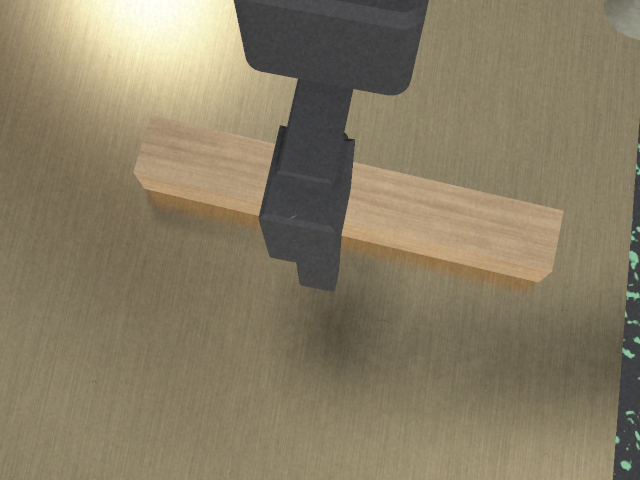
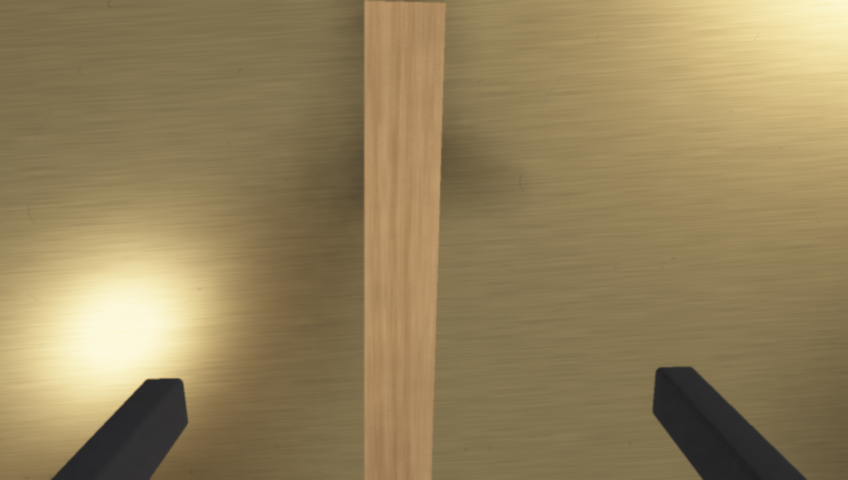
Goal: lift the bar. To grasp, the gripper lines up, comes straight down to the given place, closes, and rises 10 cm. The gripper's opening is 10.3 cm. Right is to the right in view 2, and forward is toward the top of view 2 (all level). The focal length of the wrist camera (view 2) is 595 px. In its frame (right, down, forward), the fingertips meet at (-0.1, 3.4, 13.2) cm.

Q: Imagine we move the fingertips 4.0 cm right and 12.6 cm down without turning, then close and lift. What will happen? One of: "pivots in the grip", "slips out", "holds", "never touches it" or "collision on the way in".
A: collision on the way in

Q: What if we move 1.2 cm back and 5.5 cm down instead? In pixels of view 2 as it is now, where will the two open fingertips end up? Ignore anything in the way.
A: (256, 348) and (581, 341)

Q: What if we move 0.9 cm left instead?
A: (145, 400) and (610, 389)

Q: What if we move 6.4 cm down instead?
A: (260, 303) and (576, 296)

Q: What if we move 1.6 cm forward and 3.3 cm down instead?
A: (227, 285) and (610, 277)

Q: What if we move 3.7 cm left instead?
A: (18, 401) and (485, 390)

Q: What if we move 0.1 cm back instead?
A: (188, 406) and (651, 395)

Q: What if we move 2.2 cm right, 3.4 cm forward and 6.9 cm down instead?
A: (326, 195) and (646, 189)
